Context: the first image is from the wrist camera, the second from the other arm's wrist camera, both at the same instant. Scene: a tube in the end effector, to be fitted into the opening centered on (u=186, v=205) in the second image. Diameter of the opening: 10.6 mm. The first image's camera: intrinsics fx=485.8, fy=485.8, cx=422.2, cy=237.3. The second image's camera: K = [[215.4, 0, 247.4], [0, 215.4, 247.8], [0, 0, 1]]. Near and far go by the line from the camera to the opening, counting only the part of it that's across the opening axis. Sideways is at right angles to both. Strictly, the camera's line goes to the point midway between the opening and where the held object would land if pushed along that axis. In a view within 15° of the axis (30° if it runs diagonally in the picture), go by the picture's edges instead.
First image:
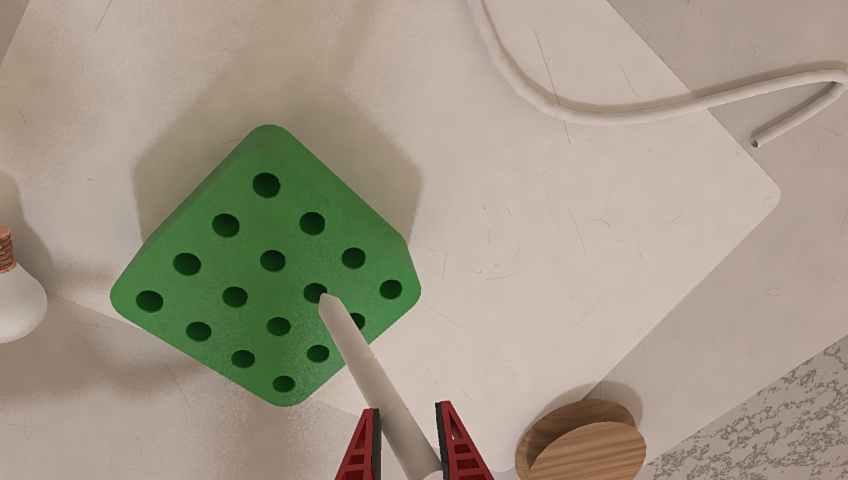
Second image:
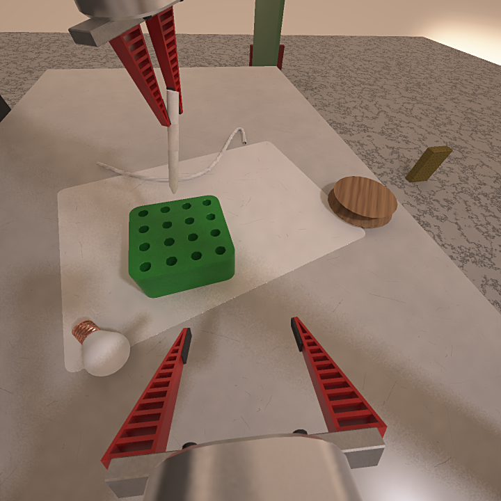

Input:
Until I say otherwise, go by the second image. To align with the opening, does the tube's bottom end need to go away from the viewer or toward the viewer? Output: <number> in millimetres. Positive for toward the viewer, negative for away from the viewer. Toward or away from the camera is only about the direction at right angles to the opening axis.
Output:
-9.2

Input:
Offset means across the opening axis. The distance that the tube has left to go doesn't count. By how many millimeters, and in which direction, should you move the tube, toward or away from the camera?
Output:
9.2 mm away from the camera

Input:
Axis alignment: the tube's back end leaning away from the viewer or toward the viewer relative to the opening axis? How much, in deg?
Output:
Away, 10 deg

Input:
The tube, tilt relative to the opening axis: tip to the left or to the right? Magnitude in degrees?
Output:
Left, 14 deg

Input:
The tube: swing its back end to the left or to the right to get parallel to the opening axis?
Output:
Left
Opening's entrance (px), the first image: [353, 258]
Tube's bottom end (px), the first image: [323, 295]
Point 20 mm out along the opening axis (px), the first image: [356, 281]
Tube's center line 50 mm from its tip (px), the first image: [372, 381]
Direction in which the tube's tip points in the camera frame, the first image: [-0.46, -0.43, 0.78]
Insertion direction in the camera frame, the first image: [-0.18, -0.44, 0.88]
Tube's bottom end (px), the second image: [173, 193]
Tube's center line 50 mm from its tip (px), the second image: [173, 142]
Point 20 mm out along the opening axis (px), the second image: [183, 192]
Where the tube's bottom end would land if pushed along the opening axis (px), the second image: [179, 213]
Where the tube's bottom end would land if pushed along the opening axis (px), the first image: [323, 260]

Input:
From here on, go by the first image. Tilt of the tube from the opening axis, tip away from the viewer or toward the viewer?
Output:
Toward
